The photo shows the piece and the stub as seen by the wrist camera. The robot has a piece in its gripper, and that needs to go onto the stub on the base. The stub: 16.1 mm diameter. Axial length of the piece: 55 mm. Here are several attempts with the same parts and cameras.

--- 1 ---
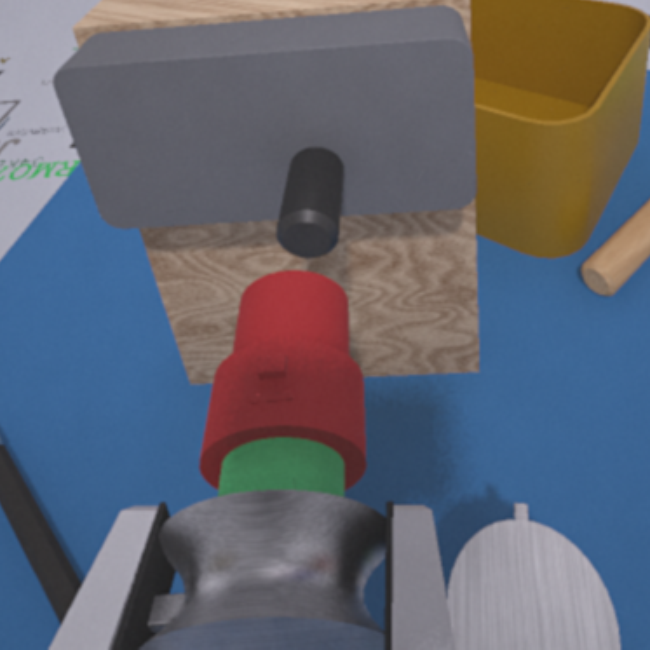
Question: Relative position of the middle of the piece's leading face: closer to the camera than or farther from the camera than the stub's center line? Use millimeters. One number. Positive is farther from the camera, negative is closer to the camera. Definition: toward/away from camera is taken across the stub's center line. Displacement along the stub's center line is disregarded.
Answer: -2.3

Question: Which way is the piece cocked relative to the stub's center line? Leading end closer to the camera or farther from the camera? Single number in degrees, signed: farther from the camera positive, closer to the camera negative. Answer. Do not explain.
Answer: -6

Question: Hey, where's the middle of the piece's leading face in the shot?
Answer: (294, 303)

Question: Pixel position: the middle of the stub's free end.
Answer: (306, 240)

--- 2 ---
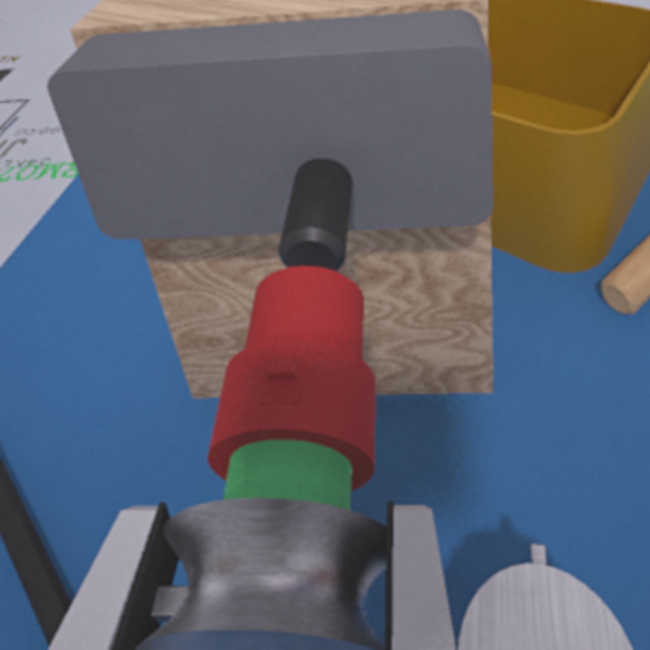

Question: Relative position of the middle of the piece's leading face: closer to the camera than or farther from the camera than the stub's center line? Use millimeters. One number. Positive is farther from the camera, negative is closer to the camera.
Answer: -1.5

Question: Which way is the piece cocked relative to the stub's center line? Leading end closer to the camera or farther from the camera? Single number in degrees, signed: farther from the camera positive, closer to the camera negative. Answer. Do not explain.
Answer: -9

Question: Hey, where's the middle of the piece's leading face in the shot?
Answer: (309, 297)

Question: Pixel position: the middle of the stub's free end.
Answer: (310, 260)
